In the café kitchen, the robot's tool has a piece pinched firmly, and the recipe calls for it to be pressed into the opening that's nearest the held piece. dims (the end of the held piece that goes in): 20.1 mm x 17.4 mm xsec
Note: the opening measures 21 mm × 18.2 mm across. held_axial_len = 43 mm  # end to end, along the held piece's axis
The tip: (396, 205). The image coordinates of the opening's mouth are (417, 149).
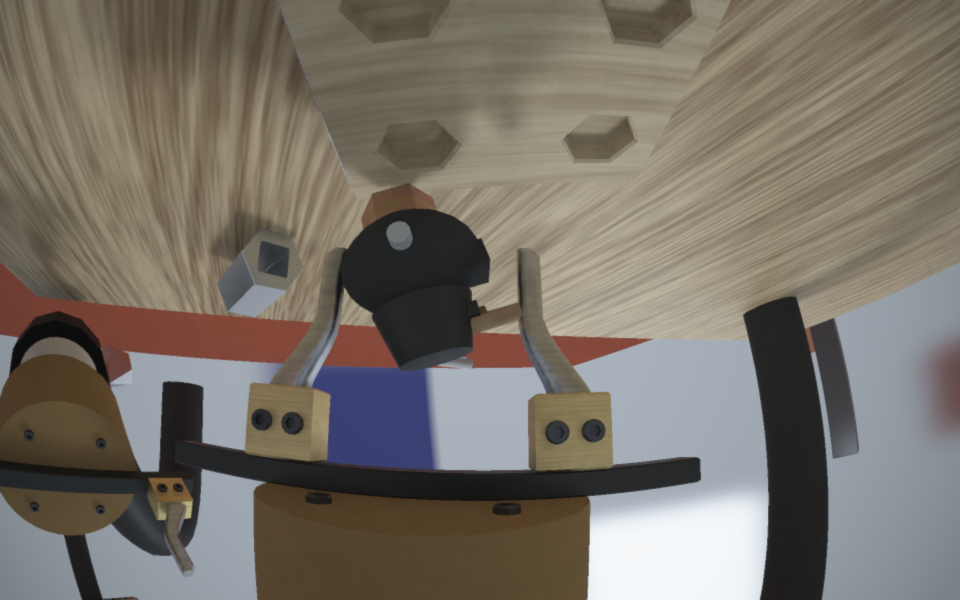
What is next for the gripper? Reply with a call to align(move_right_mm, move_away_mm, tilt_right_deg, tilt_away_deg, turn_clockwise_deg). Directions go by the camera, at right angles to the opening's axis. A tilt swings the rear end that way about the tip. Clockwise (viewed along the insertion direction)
align(5.7, -13.1, -11, 1, 1)
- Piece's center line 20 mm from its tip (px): (412, 270)
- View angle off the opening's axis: 49 degrees
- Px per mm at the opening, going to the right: 3.9
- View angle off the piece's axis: 56 degrees
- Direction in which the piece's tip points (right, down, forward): [-0.29, -0.90, 0.31]
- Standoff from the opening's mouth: 8.5 mm
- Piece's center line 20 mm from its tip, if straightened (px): (397, 273)
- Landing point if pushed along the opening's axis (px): (396, 180)
